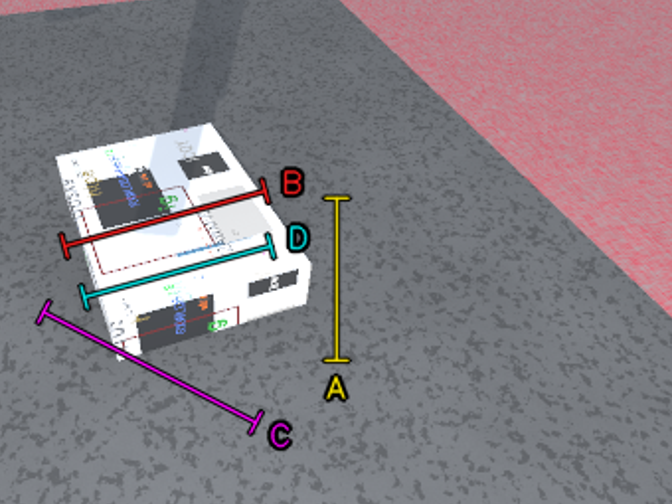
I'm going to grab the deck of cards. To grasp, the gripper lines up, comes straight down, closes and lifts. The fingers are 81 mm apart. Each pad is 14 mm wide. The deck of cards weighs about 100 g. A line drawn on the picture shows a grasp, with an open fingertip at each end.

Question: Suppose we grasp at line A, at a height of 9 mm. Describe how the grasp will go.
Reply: The fingers miss it, and close on air.
